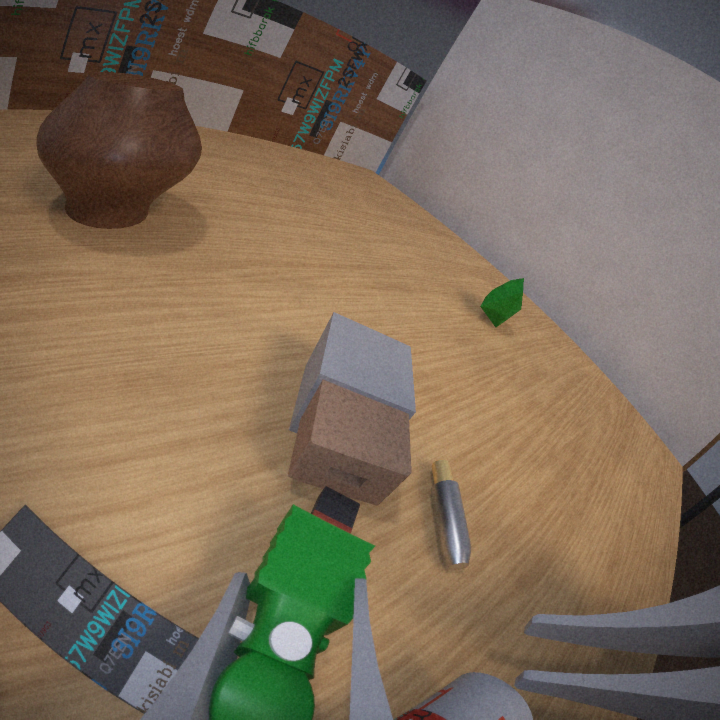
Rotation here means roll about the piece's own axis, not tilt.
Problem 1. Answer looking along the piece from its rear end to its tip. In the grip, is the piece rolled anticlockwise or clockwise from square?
clockwise
